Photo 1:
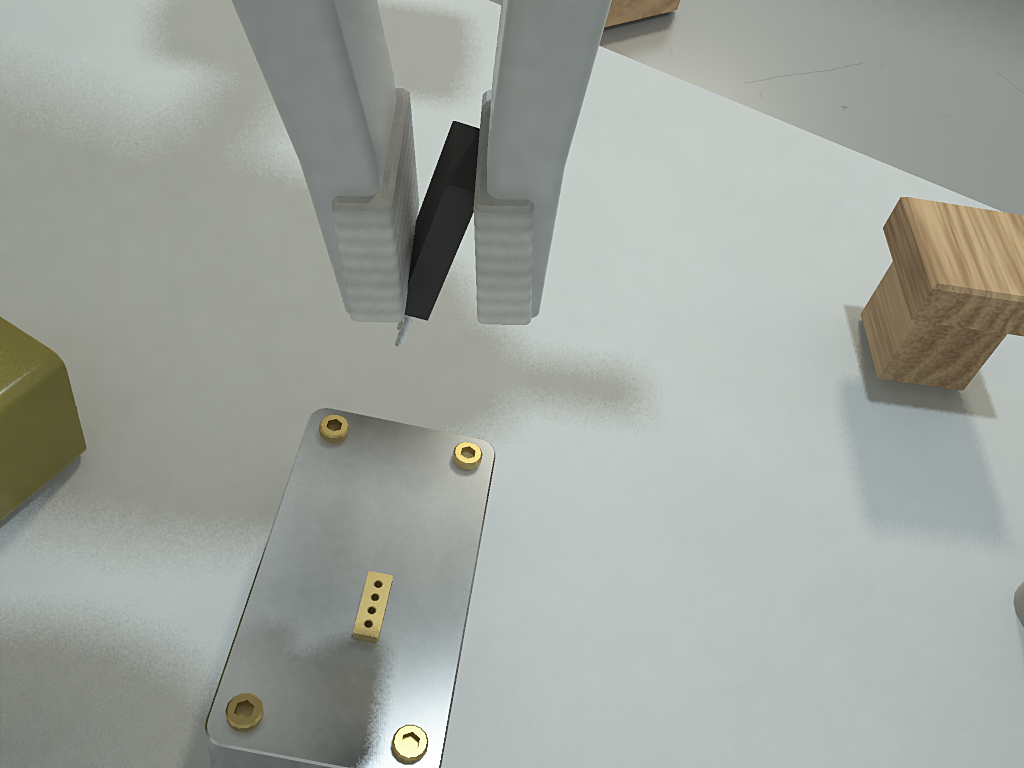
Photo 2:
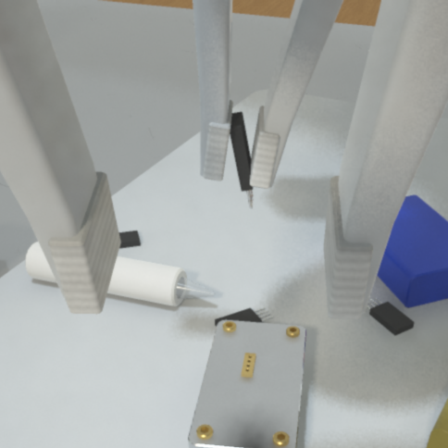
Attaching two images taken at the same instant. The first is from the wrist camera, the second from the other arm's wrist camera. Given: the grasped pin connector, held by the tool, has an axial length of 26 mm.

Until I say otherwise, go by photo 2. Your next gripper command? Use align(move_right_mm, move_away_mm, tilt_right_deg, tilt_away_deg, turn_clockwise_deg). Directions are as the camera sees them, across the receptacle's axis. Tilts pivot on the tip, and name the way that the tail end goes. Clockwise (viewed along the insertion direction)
align(-0.8, 1.4, 10, -1, 6)
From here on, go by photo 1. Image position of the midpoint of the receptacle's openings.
(373, 603)
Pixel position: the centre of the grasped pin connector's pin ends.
(401, 320)
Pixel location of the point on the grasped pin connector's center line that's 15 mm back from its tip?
(436, 232)
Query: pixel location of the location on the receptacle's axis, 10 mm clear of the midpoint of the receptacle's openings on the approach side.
(377, 574)
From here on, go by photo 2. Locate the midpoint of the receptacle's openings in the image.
(248, 363)
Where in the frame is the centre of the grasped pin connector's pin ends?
(251, 202)
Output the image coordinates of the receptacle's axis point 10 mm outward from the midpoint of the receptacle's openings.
(248, 343)
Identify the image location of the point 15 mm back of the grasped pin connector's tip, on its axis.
(242, 155)
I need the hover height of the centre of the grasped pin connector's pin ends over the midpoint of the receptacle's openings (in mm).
69
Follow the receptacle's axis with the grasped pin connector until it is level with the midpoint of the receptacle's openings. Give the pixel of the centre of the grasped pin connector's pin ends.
(250, 365)
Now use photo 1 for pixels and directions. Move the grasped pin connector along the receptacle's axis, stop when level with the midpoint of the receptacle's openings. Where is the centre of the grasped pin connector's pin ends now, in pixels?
(369, 595)
